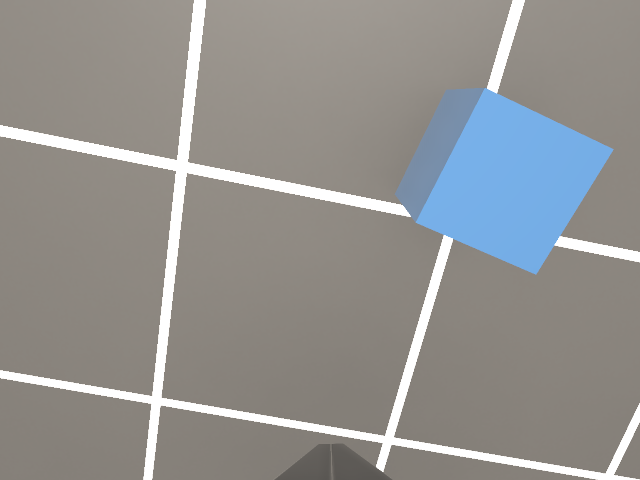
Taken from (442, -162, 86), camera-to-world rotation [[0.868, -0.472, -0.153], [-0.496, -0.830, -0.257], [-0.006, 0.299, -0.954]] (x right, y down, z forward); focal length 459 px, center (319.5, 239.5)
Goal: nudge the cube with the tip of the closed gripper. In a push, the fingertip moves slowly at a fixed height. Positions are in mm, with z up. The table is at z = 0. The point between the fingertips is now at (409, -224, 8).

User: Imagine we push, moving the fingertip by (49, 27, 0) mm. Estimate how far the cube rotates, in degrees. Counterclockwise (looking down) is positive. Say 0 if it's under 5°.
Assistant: 25

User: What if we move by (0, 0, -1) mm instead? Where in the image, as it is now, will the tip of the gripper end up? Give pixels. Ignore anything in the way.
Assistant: (332, 449)
